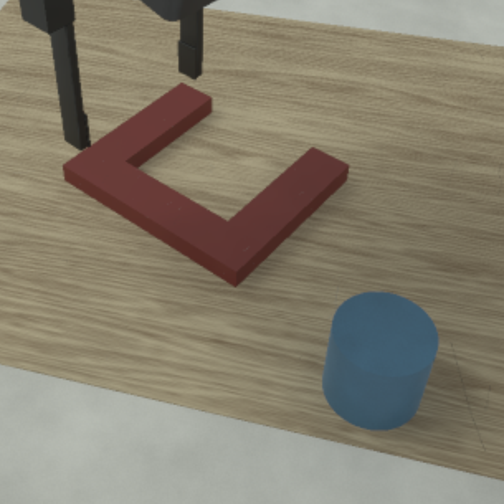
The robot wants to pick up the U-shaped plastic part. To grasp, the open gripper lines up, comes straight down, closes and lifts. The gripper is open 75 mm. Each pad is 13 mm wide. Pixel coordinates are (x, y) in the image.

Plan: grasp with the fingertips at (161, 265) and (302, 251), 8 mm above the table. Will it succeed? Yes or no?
No
